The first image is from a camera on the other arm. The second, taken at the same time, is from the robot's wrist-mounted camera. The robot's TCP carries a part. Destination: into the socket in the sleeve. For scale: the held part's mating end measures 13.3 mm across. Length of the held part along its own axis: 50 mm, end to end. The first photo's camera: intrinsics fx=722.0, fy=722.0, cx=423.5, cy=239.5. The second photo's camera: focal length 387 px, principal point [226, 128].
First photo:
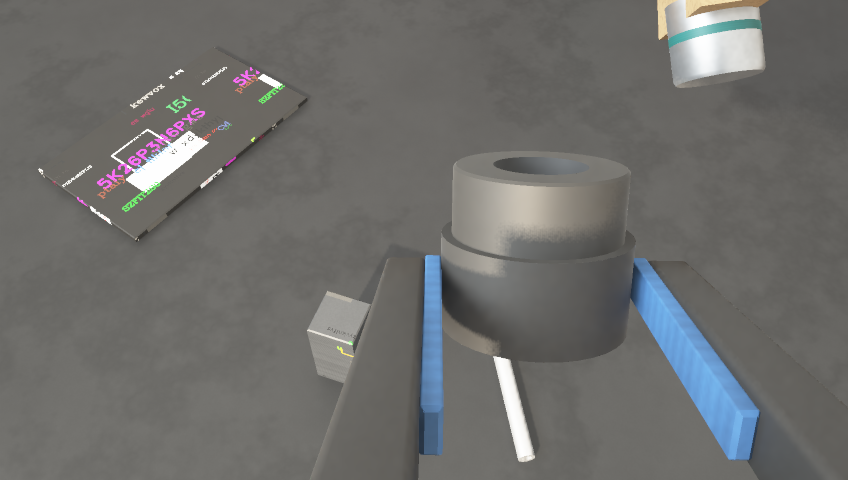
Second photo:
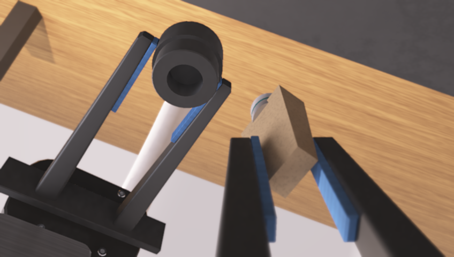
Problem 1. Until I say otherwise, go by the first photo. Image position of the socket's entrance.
[540, 165]
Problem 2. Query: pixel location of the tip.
[719, 79]
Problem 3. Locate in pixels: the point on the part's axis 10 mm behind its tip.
[711, 14]
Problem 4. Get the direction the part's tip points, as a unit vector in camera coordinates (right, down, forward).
[0.14, 0.99, 0.04]
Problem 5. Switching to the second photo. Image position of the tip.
[269, 110]
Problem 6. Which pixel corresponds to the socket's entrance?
[184, 80]
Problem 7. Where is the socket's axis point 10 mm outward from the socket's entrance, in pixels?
[182, 94]
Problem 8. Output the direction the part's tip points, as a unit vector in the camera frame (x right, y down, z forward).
[0.00, -0.34, 0.94]
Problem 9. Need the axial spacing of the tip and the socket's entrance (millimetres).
11.4 mm
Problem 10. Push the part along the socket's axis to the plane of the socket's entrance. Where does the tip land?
[266, 93]
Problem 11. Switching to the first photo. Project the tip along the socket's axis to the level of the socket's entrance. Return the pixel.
[709, 152]
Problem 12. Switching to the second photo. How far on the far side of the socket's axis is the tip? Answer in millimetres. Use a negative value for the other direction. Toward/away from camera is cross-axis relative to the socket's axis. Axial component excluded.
+4.9
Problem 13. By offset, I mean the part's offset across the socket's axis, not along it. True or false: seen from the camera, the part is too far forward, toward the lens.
False
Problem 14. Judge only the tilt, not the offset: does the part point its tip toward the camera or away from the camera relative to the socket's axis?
away
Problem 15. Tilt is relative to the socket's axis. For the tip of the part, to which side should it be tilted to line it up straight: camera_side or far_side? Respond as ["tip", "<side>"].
["tip", "camera_side"]
